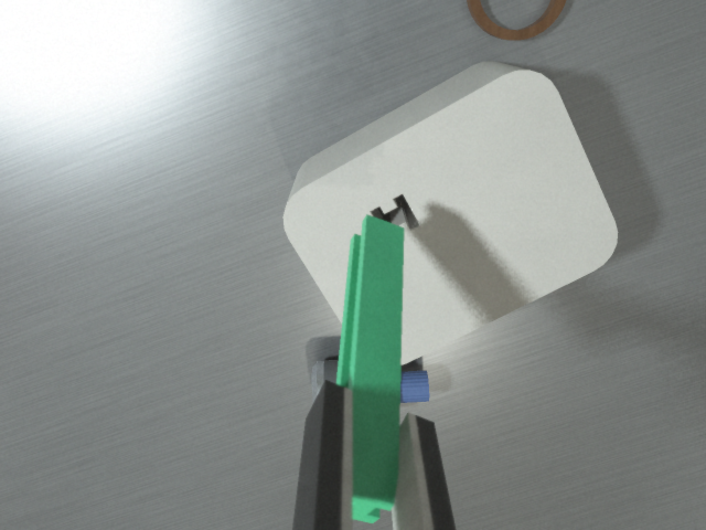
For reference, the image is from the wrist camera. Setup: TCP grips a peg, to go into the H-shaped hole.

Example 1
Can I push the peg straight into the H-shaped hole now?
No. Swing the peg's back end 9° right and 27° toward the camera, pivoting on its tip. Roll it 36° clockwise, as seen from its back end. Shift the peg 5 mm right and 5 mm away from the camera. Then slide it straight in.
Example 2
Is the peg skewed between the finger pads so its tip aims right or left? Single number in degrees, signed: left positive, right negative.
+7
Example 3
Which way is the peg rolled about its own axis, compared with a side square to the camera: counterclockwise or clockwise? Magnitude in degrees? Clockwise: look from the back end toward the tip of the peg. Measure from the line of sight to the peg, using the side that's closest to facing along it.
22° clockwise
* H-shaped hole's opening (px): (395, 218)
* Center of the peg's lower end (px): (377, 232)
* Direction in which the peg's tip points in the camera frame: [0.07, -0.75, 0.66]
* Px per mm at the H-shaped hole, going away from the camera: 3.4
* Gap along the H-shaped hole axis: 25 mm
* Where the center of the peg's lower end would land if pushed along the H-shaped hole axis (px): (373, 206)
